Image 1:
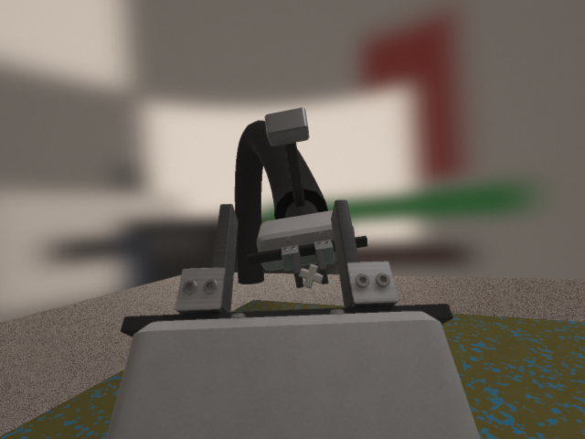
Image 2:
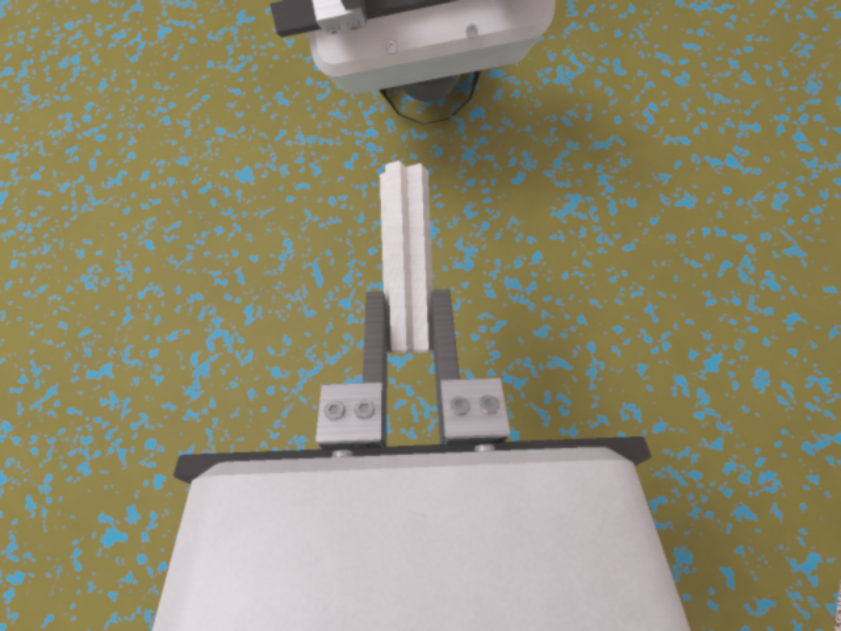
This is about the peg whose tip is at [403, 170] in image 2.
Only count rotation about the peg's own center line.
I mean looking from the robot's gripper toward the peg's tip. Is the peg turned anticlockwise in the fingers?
yes
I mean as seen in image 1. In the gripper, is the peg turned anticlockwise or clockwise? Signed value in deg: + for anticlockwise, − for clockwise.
-27
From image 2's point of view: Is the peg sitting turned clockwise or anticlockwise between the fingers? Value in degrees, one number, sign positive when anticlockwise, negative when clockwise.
27
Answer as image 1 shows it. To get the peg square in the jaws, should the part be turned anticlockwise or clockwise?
anticlockwise
